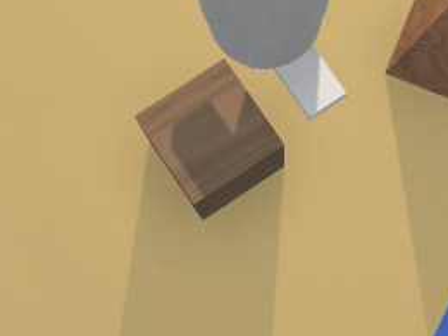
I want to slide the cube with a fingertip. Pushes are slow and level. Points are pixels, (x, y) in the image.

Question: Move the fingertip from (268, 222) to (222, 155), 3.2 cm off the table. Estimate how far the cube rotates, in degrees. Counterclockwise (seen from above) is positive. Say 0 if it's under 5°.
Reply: 0
